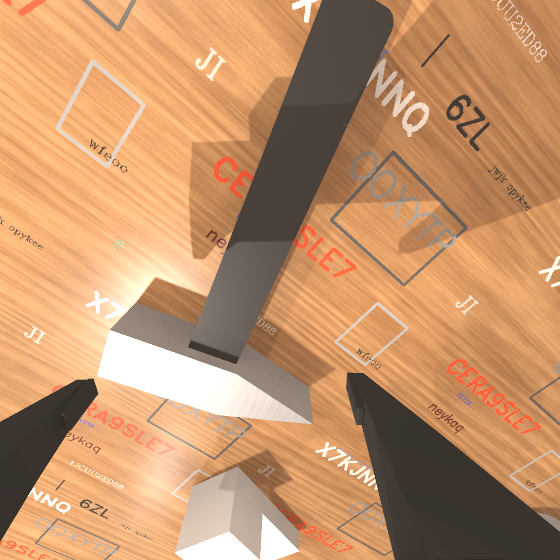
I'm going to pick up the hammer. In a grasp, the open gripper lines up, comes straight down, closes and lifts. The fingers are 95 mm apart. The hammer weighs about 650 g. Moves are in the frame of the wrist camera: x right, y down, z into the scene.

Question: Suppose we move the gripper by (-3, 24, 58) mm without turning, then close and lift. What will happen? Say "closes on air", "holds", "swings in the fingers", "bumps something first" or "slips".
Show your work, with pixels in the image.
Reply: Open fingertips: (151, 393) and (320, 389)
Their height above the table: 18 mm
Way in: clear.
The fingers overlap it by 11 mm from their tips.
Width at the pads: 59 mm
Once gripped, the pads press on it about 15° from head-on.
Weight: about 650 g
Center of mass: (205, 354), 28 mm horizontally from the middle of where it's gripped
That's more twist than the pads can resist.
Answer: swings in the fingers

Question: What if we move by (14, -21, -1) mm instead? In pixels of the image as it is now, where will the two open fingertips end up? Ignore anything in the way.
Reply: (132, 330) and (384, 324)

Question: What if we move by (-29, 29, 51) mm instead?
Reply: (98, 406) and (273, 402)

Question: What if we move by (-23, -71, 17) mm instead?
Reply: (65, 209) and (283, 203)

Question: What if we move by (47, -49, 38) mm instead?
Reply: (233, 263) and (424, 258)

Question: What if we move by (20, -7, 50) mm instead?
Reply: (188, 341) and (364, 337)

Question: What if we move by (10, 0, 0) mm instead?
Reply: (123, 385) and (373, 380)

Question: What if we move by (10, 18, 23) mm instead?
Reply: (148, 407) and (358, 403)
